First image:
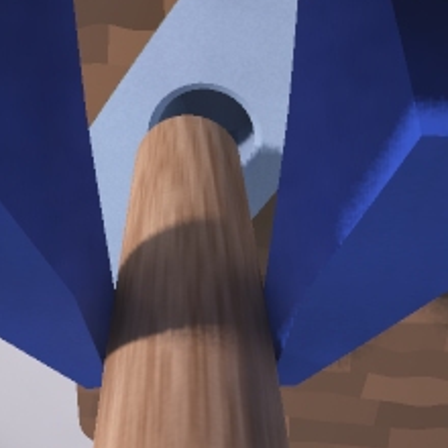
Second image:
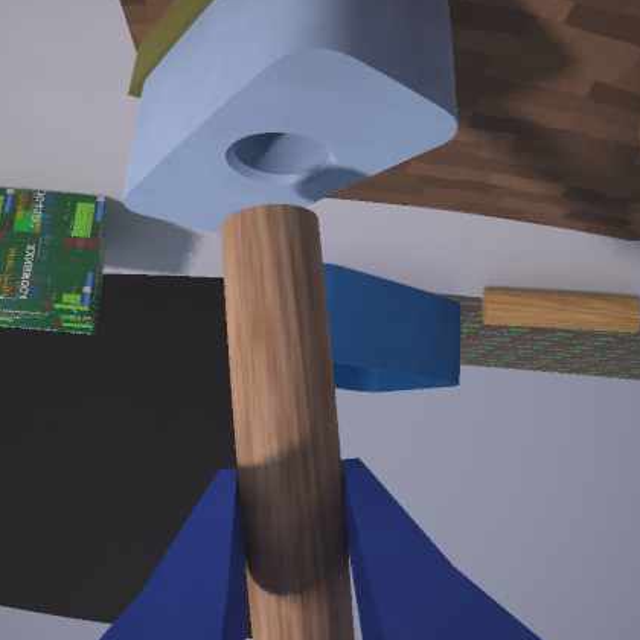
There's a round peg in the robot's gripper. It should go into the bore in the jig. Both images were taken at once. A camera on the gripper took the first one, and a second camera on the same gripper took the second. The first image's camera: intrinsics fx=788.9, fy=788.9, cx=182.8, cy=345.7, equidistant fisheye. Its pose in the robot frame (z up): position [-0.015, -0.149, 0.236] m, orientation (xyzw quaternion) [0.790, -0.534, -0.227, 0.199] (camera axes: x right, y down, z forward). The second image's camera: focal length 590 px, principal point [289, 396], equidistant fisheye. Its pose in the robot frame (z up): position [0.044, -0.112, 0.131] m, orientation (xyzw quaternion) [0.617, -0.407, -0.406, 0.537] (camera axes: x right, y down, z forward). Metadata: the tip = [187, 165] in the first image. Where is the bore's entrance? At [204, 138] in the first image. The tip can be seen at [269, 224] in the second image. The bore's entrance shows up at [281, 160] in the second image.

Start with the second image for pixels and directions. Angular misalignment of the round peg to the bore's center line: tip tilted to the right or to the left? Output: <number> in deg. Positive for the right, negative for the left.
-8
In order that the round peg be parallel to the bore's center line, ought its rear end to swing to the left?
Yes
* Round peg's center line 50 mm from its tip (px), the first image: [189, 280]
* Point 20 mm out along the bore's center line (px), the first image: [192, 168]
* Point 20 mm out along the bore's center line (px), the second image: [275, 236]
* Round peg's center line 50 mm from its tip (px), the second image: [287, 441]
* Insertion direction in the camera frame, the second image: [0.06, -0.99, 0.09]
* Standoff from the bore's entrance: 17 mm
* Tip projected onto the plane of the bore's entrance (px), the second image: [274, 161]
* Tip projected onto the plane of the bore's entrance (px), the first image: [198, 139]
